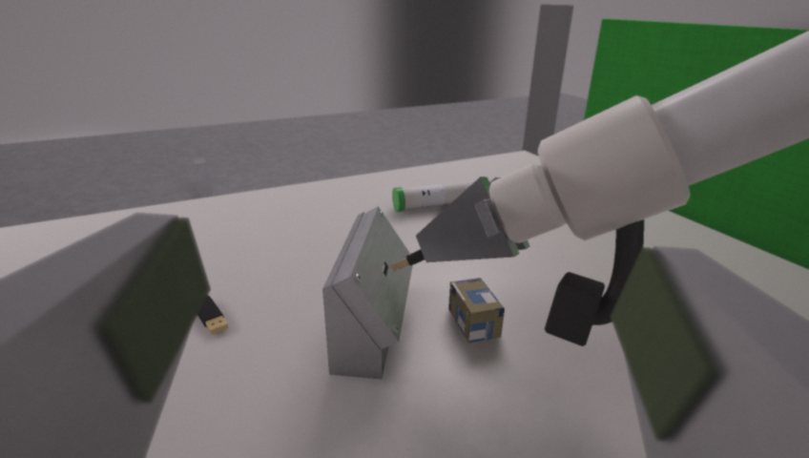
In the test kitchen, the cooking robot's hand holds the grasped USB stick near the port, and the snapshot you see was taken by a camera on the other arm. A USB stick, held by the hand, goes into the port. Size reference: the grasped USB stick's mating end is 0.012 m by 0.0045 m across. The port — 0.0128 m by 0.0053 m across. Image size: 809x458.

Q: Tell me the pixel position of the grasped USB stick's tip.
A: x=395, y=267
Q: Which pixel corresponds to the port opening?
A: x=385, y=268
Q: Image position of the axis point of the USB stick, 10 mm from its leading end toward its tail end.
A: x=408, y=261
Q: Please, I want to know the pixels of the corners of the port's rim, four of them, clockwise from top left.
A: x=384, y=260, x=388, y=266, x=385, y=276, x=381, y=270
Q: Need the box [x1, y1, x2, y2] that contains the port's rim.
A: [381, 260, 388, 276]
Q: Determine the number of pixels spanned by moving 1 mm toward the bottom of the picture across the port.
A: 1.5
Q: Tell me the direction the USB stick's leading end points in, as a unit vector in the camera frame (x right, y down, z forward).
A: [-0.85, 0.42, 0.31]
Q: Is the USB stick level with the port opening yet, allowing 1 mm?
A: No
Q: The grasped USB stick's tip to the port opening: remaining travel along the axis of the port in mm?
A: 6.7 mm
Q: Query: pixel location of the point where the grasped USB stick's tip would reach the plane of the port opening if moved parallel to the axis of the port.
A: x=386, y=271
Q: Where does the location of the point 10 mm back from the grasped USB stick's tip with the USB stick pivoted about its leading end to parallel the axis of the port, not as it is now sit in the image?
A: x=407, y=261
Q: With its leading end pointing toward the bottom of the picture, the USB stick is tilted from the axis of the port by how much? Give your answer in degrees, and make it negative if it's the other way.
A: -1
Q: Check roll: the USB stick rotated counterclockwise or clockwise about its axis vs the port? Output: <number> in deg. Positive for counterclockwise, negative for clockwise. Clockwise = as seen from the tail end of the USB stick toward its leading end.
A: -26
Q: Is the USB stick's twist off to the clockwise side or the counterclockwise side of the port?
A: clockwise
